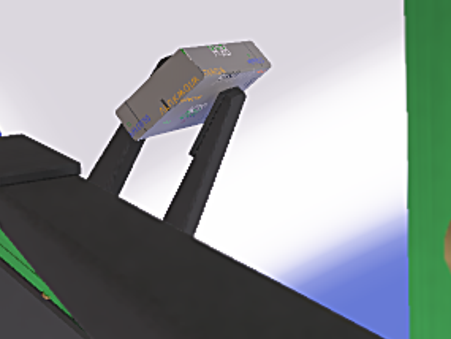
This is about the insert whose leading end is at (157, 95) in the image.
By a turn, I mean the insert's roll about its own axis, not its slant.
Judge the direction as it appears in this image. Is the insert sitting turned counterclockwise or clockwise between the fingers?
clockwise

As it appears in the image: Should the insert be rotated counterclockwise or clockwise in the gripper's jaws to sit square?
counterclockwise

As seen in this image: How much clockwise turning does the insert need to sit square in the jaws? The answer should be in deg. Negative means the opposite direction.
-19

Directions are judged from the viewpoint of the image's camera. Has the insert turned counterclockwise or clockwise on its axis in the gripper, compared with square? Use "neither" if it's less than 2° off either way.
clockwise
